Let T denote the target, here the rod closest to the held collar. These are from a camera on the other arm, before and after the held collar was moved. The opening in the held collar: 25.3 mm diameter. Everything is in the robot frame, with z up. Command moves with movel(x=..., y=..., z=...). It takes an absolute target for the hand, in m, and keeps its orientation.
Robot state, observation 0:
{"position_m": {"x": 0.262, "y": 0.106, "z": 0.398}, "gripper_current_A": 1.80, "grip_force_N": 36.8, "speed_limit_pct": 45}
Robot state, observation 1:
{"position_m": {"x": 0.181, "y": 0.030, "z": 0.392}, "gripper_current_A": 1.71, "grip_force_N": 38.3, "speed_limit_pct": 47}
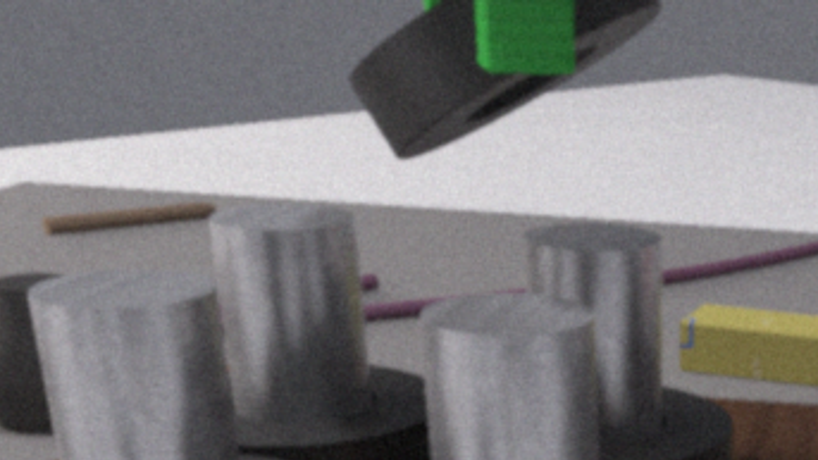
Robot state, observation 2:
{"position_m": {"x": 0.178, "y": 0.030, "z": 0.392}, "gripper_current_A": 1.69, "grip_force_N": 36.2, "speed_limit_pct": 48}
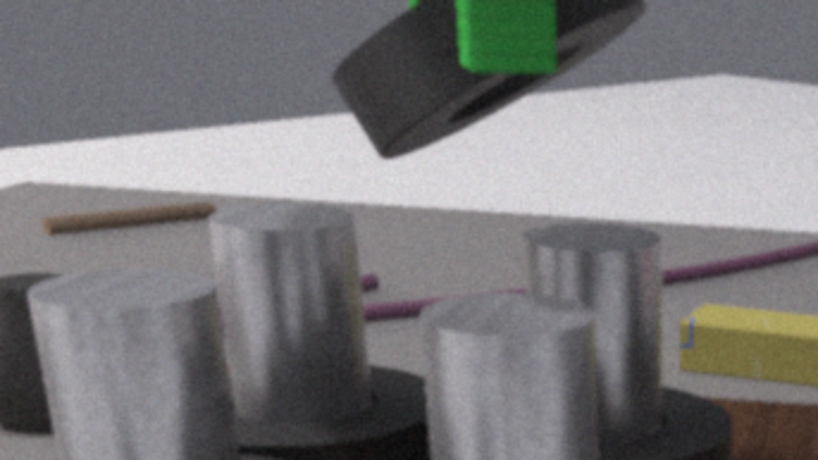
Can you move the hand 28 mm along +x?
movel(x=0.206, y=0.030, z=0.392)
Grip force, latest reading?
36.2 N
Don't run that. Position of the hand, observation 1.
{"x": 0.181, "y": 0.030, "z": 0.392}
